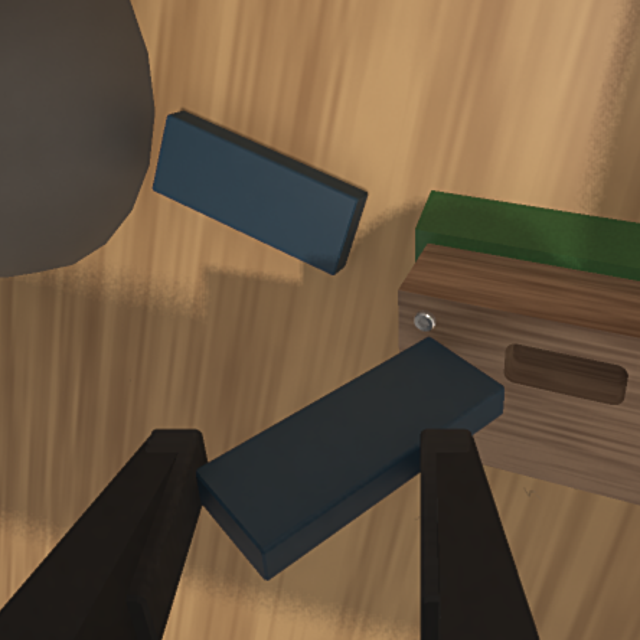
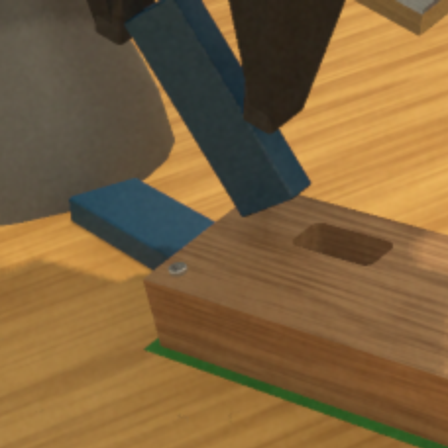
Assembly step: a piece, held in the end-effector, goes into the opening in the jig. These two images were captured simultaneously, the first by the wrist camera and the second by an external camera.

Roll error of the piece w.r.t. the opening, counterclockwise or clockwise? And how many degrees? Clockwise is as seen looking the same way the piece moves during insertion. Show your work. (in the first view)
Across its leading end, its midline runs from [428, 348] to [505, 400]
Matched to the opening, that would run from [428, 348] to [505, 400]
So it's rolled about 0°
Answer: 0 degrees
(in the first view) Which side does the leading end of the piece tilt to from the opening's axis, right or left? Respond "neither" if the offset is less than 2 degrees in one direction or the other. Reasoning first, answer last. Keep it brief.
Leading end at [465, 373]
30 mm back along its center line: [333, 457]
If it were straight, that would be at [409, 500]
The difference has a component of 90.5 px left
At about 6.44 px/mm, that's 90.5 / 6.44 = 14.1 mm
Its rear end leans asin(14.1 / 30) = 28° that way, so its leading end points right
Answer: right
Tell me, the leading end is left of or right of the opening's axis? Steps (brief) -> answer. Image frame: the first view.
Leading end at [465, 373], opening at [564, 374]
Gap along the axis ≈ 6.0 mm
Pushed straight in, it lands at [474, 353]
Its miss has a component of 92.1 px left
Scale that way ≈ 5.47 px/mm
Offset = 92.1 / 5.47 = 16.8 mm
Answer: left
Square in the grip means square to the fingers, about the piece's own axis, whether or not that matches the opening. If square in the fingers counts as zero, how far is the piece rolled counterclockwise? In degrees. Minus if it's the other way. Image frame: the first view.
-1
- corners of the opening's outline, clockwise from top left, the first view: [506, 341], [629, 367], [622, 407], [503, 380]
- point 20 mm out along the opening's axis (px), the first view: [543, 453]
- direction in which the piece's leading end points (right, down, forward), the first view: [0.73, -0.32, 0.60]
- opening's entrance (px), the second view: [342, 243]
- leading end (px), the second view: [277, 201]
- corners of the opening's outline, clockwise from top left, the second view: [287, 243], [316, 220], [397, 243], [369, 267]
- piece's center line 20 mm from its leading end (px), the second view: [228, 121]
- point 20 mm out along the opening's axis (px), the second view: [325, 162]
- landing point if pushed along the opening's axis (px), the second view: [282, 225]
